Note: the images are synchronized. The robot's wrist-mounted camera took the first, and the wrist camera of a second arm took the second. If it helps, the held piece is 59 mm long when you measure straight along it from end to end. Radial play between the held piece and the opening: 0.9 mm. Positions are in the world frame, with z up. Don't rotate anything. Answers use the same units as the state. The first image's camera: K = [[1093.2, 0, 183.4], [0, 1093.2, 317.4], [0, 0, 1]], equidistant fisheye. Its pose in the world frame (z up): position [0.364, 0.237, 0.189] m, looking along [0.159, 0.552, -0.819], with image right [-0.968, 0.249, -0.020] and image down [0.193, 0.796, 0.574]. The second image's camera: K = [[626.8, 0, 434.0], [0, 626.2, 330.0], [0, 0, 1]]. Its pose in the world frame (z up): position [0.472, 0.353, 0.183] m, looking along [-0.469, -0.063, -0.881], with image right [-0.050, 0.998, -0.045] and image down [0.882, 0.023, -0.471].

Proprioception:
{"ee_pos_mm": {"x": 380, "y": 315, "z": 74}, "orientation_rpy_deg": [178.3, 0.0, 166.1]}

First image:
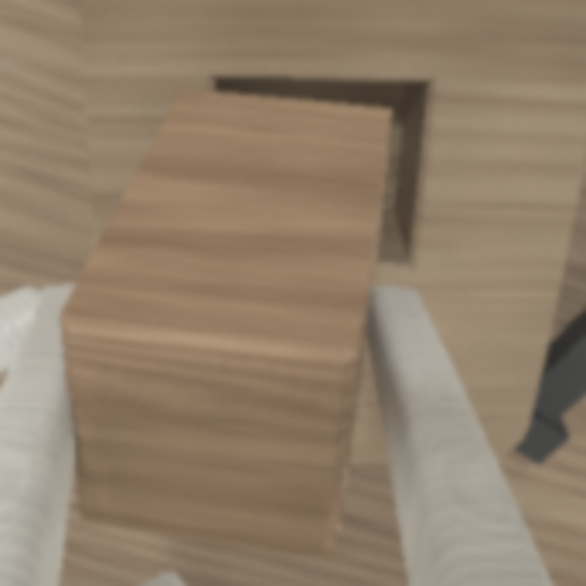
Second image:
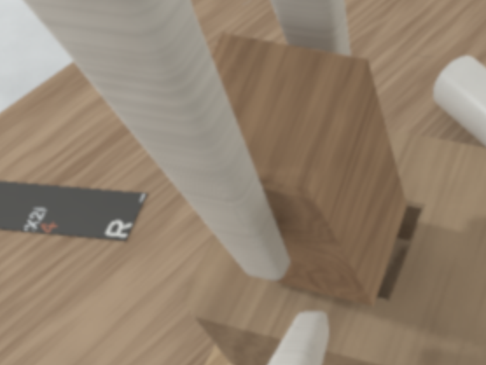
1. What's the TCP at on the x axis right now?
380 mm
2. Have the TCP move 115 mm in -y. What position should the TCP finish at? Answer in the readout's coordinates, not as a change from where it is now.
{"x": 380, "y": 200, "z": 74}
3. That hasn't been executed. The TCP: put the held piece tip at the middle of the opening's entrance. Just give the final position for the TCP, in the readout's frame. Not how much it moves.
{"x": 375, "y": 317, "z": 69}
